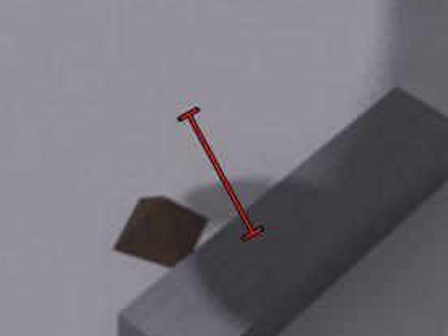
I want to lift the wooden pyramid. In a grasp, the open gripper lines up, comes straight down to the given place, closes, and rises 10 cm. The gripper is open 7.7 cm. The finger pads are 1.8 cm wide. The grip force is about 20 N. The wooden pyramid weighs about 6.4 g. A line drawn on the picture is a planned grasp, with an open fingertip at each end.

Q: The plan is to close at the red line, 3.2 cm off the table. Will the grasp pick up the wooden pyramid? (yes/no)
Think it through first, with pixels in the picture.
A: Open fingertips: [188, 114] and [252, 233]
Way in: clear.
Between the pads: nothing. They close 2.5 cm short of it.
Answer: no
